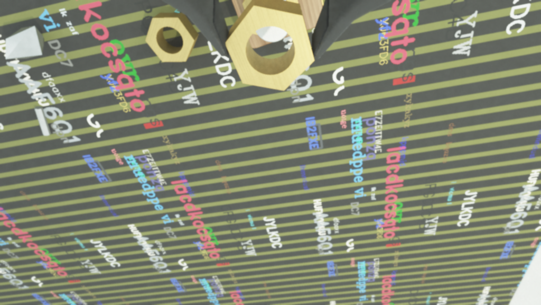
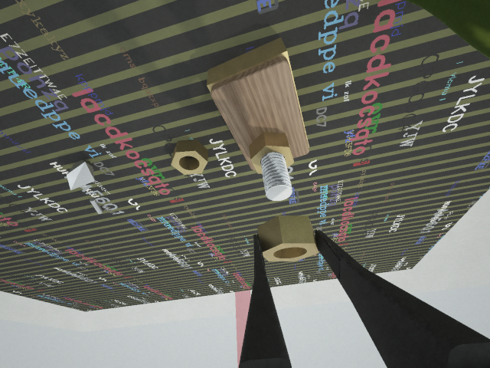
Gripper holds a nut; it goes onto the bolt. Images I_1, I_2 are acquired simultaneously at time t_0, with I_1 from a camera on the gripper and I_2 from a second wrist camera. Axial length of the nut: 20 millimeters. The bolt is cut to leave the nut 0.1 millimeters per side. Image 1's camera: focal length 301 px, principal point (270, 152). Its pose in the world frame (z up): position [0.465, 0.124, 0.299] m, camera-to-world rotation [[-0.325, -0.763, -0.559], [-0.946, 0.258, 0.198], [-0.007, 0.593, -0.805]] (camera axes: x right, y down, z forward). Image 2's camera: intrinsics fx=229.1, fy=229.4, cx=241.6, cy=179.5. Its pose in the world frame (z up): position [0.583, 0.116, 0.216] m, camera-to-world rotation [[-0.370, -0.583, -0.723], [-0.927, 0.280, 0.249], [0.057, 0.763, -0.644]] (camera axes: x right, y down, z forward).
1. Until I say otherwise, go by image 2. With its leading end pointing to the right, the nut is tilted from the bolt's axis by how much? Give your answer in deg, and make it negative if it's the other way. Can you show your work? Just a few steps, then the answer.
Leading end at (285, 226)
20 mm back along its center line: (289, 252)
If it were straight, that would be at (290, 251)
The difference has a component of 0.6 px to the left
At about 1.41 px/mm, that's 0.6 / 1.41 = 0.4 mm
Its rear end leans asin(0.4 / 20) = 1° that way, so its leading end points to the right
=> 1
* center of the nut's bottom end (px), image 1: (270, 37)
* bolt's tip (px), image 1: (272, 23)
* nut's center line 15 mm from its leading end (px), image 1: (270, 47)
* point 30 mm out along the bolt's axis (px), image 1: (272, 37)
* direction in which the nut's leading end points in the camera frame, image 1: [0.01, -0.65, 0.76]
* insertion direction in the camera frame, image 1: [0.01, -0.59, 0.81]
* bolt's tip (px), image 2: (279, 193)
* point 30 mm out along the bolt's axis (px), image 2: (285, 224)
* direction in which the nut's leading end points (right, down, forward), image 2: [-0.05, -0.81, 0.59]
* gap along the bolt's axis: 32.4 mm
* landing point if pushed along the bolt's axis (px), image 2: (278, 193)
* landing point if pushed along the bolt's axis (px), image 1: (271, 22)
